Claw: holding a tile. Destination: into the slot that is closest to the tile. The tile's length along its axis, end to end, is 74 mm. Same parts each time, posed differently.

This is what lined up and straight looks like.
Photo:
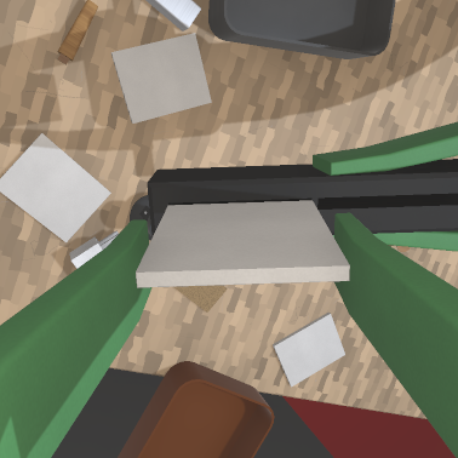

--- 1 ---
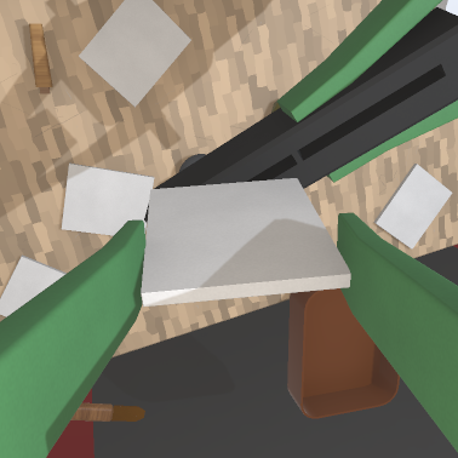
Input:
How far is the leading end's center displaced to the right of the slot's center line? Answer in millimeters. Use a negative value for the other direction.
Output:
-3.1
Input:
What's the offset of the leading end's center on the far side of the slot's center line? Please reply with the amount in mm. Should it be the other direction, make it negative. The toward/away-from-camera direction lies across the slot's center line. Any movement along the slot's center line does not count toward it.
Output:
-5.1

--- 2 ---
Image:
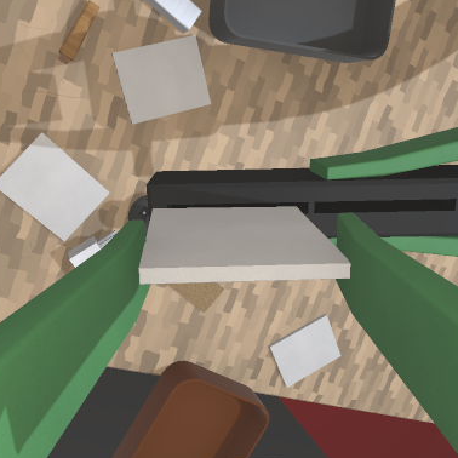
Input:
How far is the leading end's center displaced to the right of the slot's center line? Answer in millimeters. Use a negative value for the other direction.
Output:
-5.1
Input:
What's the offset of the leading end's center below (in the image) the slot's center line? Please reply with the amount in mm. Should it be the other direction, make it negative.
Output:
+0.1

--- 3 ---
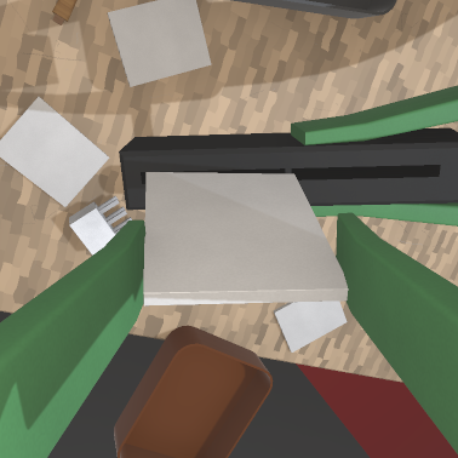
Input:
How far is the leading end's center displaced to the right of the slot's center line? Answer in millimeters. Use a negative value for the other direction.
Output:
+3.6
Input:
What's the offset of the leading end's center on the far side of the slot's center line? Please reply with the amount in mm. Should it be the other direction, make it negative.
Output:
-2.3

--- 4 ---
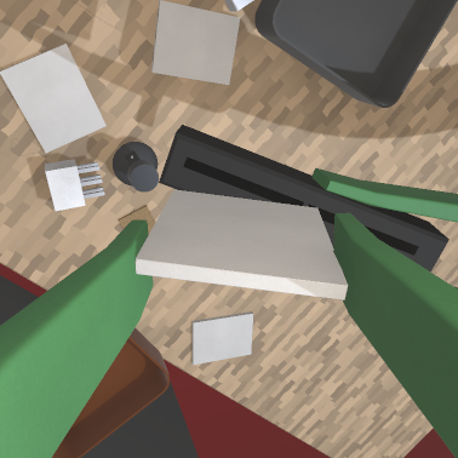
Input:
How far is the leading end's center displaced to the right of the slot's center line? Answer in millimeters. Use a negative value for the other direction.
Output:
+0.1
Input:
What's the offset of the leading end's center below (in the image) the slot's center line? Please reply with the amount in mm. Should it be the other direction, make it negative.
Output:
0.0

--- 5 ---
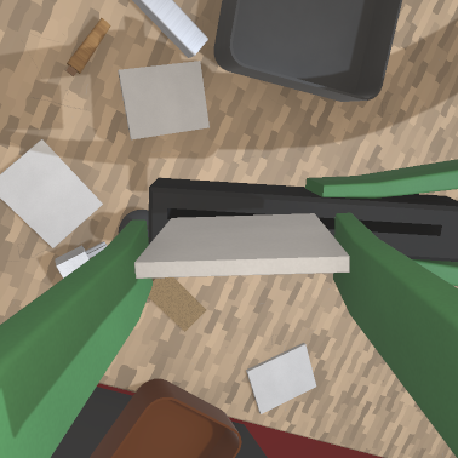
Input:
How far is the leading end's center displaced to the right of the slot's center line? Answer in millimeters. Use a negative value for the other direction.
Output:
+3.0
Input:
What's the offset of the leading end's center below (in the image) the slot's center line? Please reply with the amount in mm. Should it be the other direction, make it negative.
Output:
-1.3

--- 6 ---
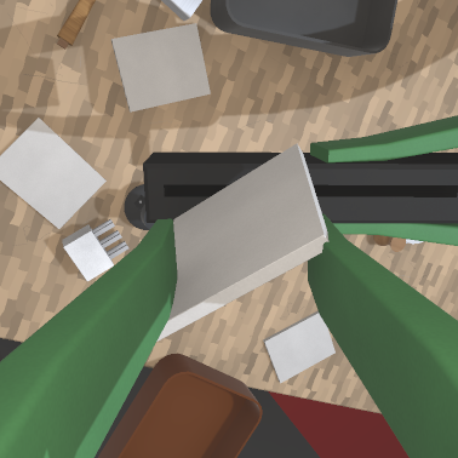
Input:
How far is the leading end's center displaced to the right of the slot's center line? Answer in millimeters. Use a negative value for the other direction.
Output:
+0.1
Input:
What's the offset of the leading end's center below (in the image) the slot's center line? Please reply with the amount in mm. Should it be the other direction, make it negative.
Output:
-2.6

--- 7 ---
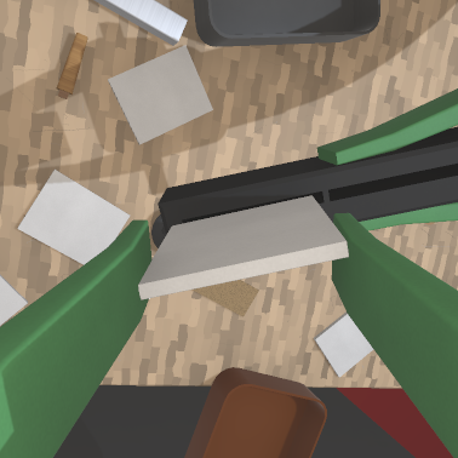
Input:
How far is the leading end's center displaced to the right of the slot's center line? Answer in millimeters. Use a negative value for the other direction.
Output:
-4.3
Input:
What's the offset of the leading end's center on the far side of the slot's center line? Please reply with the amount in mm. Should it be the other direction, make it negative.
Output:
+1.0
